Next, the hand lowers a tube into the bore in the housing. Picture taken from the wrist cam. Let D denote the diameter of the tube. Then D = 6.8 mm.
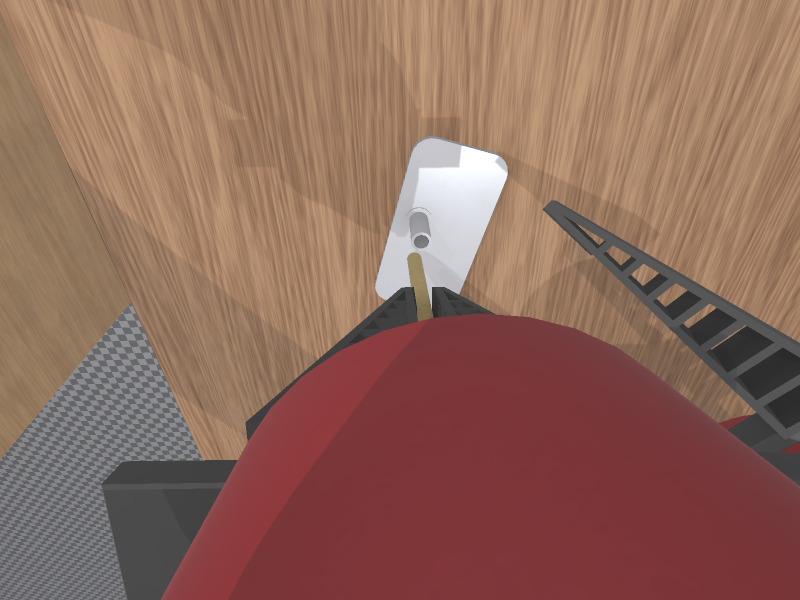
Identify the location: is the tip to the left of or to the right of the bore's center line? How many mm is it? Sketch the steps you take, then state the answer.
Tip at [414, 258], bore at [421, 241]
Gap along the axis ≈ 5.8 mm
Pushed straight in, it lands at [413, 253]
Its miss has a component of 8.7 px to the left
Scale that way ≈ 2.09 px/mm
Offset = 8.7 / 2.09 = 4.2 mm
So: 4.2 mm left

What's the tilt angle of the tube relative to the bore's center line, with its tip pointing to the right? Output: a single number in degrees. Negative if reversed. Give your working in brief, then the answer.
Tip at [414, 258]
50 mm back along its center line: [423, 315]
If it were straight, that would be at [420, 323]
The difference has a component of 4.5 px to the right
At about 2.65 px/mm, that's 4.5 / 2.65 = 1.7 mm
Its tail end leans asin(1.7 / 50) = 2° that way, so its tip points to the left
So: -2

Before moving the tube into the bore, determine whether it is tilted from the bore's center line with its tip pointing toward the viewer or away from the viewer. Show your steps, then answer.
Tip at [414, 258]
50 mm back along its center line: [423, 315]
If it were straight, that would be at [420, 323]
The difference has a component of 7.4 px toward the viewer
At about 2.1 px/mm, that's 7.4 / 2.1 = 3.5 mm
Its tail end leans asin(3.5 / 50) = 4° that way, so its tip points away from the viewer
So: away

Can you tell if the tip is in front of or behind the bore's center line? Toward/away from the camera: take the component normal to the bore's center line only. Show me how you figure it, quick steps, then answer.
Tip at [414, 258], bore at [421, 241]
Gap along the axis ≈ 5.8 mm
Pushed straight in, it lands at [413, 253]
Its miss has a component of 10.3 px away from the viewer
Scale that way ≈ 1.85 px/mm
Offset = 10.3 / 1.85 = 5.6 mm
So: behind

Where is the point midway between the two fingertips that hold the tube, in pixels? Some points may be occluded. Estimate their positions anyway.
[422, 306]

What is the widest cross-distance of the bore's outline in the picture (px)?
15

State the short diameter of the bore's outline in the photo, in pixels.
13

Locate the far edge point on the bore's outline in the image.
[422, 248]

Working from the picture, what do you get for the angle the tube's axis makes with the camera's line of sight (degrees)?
26

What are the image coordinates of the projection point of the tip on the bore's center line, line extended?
[422, 247]
